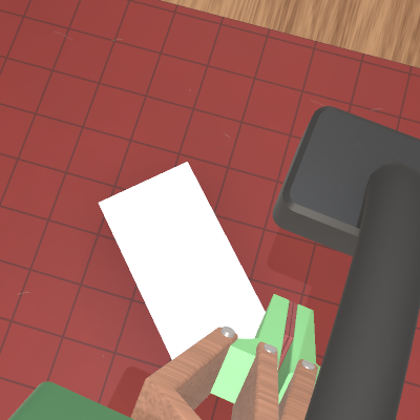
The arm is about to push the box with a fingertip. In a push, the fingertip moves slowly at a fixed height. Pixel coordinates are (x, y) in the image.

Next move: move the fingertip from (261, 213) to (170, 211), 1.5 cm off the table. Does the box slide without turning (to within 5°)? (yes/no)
no
